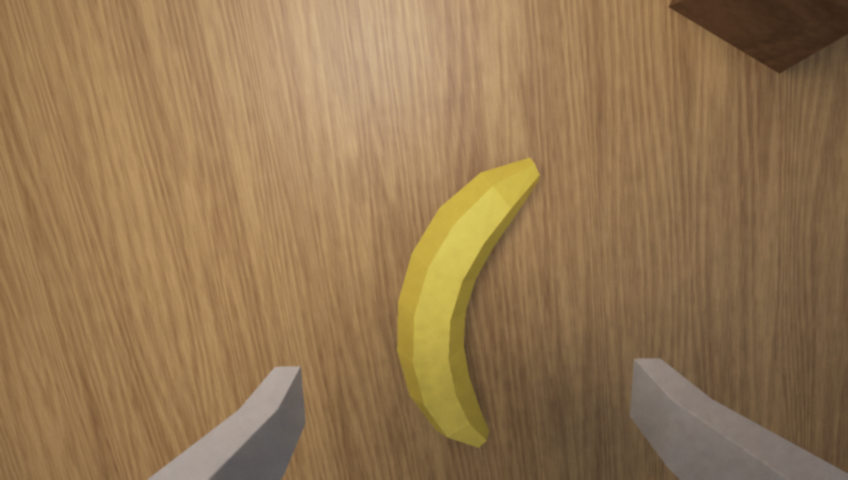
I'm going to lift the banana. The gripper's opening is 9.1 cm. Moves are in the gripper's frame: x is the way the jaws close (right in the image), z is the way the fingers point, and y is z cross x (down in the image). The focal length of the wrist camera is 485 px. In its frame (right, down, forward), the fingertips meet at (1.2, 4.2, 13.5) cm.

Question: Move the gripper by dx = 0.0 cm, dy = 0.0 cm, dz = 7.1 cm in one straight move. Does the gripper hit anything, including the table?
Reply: No

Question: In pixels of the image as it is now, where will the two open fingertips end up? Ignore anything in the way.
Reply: (344, 307) and (561, 302)

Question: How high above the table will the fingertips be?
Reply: 2.0 cm

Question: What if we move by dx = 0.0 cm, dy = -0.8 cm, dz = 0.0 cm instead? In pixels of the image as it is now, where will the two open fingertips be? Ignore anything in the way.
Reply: (301, 369) and (633, 361)

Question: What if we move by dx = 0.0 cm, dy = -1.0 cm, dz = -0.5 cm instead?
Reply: (295, 369) and (642, 362)
